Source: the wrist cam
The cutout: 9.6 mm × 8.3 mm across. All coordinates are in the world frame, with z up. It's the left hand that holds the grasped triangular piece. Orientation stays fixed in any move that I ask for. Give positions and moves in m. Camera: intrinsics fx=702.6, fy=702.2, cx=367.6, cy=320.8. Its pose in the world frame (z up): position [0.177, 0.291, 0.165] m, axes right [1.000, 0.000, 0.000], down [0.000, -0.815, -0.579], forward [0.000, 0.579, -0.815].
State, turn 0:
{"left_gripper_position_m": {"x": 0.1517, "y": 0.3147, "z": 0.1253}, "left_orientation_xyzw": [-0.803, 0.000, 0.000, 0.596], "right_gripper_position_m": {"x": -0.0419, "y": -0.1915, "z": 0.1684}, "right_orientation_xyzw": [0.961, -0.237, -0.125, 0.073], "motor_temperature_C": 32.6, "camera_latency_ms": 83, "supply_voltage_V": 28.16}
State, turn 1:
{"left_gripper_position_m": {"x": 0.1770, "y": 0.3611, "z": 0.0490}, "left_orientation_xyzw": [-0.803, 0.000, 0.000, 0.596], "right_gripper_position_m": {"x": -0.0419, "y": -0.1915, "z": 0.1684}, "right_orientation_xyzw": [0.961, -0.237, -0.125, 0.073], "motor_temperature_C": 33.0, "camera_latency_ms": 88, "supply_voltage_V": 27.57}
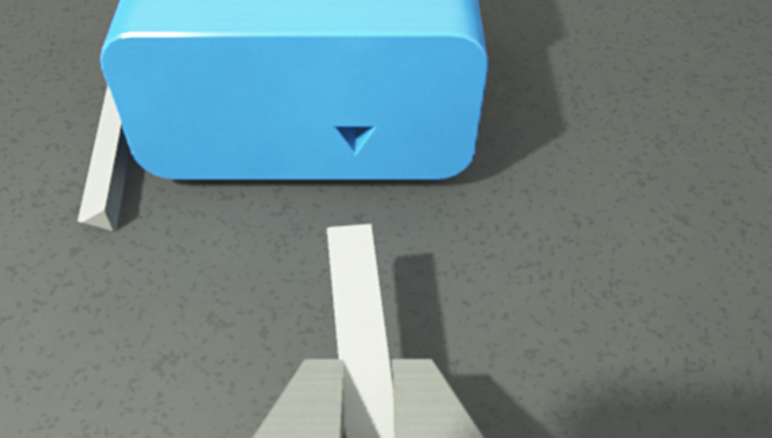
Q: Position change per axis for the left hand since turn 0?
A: {"x": 0.0253, "y": 0.0464, "z": -0.0763}

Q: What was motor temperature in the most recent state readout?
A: 33.0 C

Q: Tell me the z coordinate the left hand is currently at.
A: 0.0490 m
